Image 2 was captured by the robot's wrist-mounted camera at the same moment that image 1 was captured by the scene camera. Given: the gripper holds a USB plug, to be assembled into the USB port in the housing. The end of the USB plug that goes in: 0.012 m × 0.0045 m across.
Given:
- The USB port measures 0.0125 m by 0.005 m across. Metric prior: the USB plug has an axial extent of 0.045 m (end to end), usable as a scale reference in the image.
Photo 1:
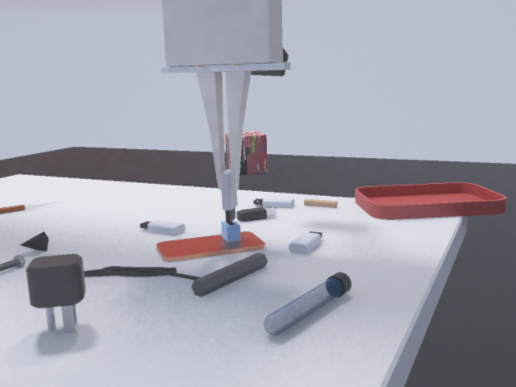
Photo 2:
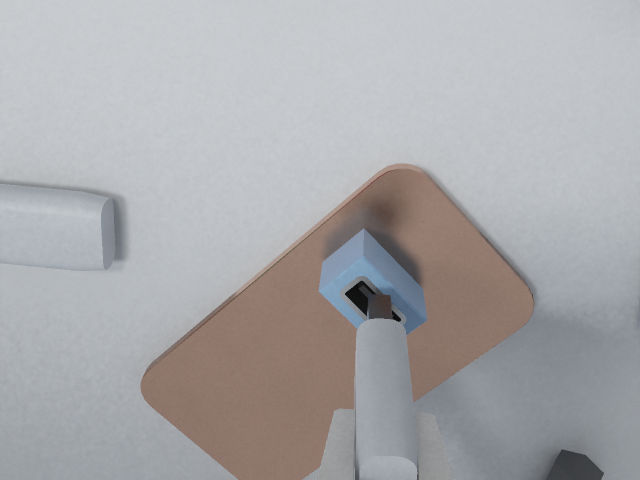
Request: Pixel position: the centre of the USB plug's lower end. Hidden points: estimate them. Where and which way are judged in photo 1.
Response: (230, 220)

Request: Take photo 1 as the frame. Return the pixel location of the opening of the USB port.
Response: (230, 223)

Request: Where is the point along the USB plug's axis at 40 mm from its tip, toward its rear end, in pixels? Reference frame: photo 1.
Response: (228, 177)

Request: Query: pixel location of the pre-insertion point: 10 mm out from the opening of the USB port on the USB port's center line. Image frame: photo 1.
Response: (230, 212)

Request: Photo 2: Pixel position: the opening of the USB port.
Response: (373, 306)

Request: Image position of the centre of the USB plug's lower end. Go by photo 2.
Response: (378, 318)

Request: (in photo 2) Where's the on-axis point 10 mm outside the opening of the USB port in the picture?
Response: (373, 332)

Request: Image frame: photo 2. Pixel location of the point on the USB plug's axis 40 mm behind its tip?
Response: (385, 469)

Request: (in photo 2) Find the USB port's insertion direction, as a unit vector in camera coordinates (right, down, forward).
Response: [0.06, -0.41, 0.91]

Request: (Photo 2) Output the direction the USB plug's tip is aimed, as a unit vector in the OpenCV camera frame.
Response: [0.04, -0.49, 0.87]

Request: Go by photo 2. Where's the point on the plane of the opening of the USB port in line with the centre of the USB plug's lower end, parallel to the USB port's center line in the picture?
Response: (377, 311)

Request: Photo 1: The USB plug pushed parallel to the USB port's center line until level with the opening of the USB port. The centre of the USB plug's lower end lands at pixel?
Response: (231, 223)

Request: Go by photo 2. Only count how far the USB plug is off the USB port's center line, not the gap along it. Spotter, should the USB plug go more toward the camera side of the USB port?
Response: Yes

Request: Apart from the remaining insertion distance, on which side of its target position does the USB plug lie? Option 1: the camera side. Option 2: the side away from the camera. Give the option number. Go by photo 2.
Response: 2

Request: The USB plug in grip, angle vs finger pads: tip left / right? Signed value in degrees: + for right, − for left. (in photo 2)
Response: -1

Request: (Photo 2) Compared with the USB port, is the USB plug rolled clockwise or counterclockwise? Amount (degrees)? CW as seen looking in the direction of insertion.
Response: Clockwise, 44°

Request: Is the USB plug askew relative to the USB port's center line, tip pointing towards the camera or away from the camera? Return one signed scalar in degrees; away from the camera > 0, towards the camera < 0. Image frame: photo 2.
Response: -5

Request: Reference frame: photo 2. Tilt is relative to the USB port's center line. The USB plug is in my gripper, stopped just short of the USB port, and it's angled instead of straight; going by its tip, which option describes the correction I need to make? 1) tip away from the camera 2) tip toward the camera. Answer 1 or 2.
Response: 1

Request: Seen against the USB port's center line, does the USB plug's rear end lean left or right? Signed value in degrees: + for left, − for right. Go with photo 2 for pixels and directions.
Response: -1

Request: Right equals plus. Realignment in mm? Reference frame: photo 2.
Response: -1 mm

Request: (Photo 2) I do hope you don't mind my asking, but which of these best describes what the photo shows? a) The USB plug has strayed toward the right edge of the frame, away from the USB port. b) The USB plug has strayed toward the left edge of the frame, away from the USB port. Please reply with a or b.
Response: a

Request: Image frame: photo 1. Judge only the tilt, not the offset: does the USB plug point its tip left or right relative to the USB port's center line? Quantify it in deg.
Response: Right, 1°
